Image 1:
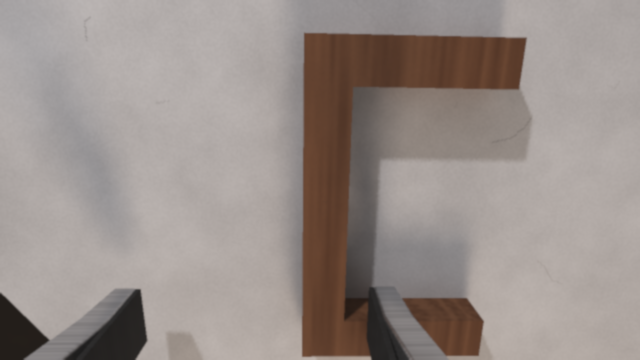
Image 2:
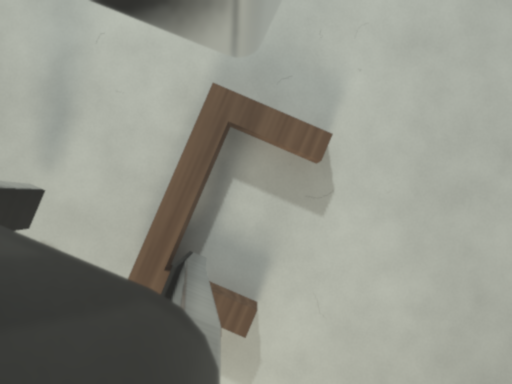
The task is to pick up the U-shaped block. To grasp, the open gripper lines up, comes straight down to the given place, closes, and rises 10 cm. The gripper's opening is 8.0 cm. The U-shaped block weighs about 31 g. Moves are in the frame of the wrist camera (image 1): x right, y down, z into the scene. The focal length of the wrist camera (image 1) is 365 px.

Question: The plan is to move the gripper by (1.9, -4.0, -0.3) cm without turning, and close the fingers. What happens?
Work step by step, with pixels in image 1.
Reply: Open fingertips: (195, 204) and (423, 204)
Their height above the table: 0.9 cm
Way in: clear.
The fingers overlap it by 0.6 cm from their tips.
Width at the pads: 1.5 cm
Once gripped, the pads press on it head-on.
Weight: about 31 g
Center of mass: (369, 206), 1.6 cm horizontally from the middle of where it's gripped
The pads can hold that.
Answer: It's held firmly, and lifts cleanly.
